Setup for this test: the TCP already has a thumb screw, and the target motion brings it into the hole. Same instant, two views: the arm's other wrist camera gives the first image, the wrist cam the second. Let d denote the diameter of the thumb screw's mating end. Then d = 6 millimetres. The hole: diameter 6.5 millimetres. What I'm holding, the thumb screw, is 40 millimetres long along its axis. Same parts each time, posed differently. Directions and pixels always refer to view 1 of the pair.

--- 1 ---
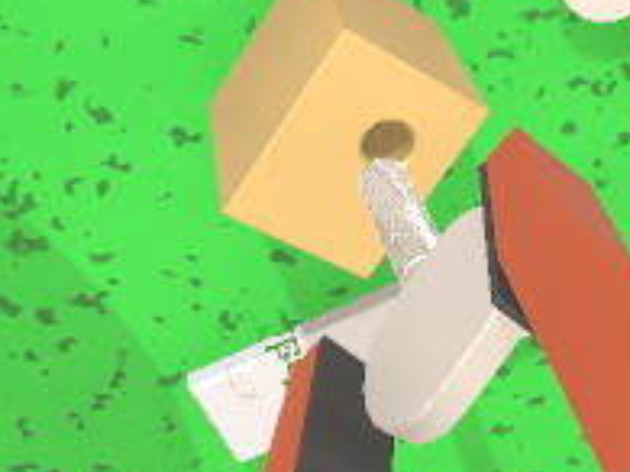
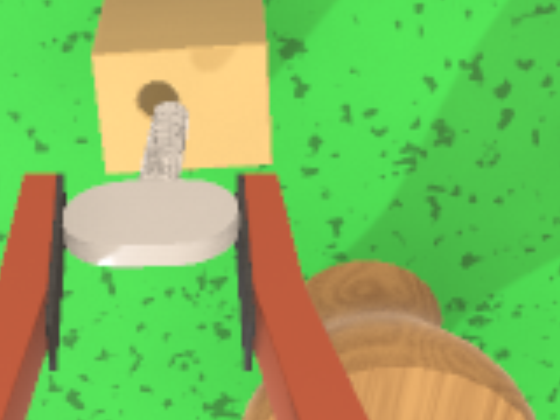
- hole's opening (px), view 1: (388, 146)

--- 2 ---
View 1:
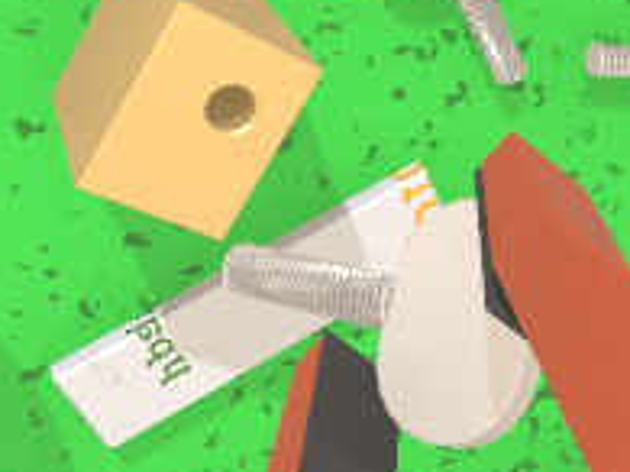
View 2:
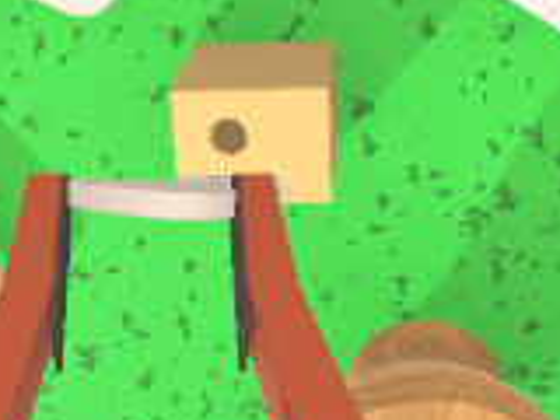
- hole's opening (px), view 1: (231, 110)
